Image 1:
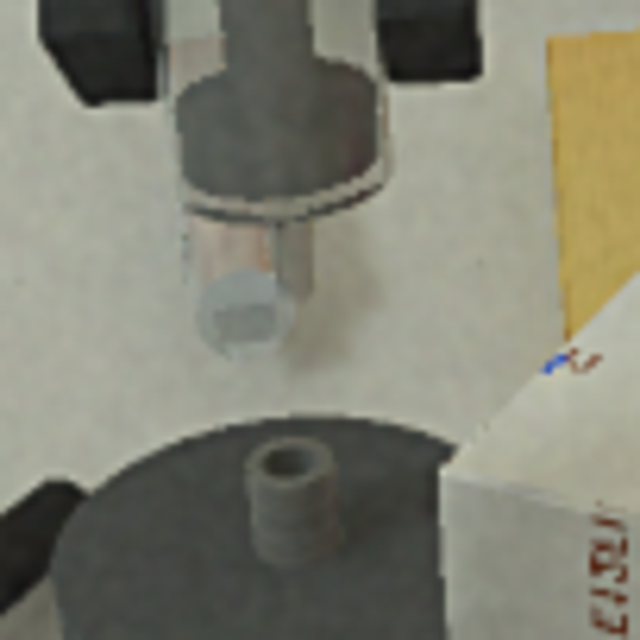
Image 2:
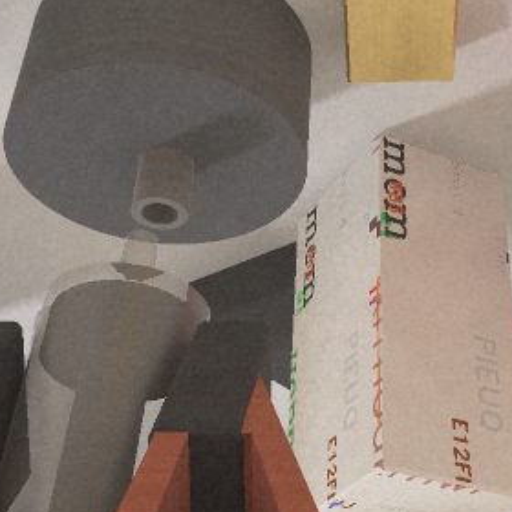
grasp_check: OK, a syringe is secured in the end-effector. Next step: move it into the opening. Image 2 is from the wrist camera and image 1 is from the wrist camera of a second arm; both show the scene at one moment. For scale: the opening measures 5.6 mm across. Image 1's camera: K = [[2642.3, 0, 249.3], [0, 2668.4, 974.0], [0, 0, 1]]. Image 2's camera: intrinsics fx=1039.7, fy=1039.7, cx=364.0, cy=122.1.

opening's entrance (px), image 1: (289, 461)
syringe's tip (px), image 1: (295, 292)
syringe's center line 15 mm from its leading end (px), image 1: (278, 140)
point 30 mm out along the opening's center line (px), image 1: (258, 171)
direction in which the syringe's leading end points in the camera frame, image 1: [0.11, 0.77, 0.62]
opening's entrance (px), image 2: (159, 213)
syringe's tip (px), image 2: (142, 238)
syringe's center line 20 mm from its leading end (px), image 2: (116, 370)
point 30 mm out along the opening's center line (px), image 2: (131, 401)
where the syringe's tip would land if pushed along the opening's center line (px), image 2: (153, 169)
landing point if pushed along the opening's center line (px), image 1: (305, 398)
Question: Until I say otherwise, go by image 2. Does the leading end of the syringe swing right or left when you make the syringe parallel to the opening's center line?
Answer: left
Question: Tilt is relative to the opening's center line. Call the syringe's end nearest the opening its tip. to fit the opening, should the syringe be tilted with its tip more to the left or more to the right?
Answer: left
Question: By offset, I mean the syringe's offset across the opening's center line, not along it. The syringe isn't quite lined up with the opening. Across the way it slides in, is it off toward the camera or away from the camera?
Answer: toward
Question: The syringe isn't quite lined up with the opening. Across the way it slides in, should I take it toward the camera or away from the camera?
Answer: away
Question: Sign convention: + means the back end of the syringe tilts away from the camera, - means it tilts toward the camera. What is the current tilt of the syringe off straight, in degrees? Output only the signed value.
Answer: -4
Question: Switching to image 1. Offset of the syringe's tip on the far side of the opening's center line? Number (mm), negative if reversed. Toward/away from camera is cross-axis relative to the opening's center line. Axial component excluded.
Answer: 11.1
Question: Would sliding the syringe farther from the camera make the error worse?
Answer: Yes
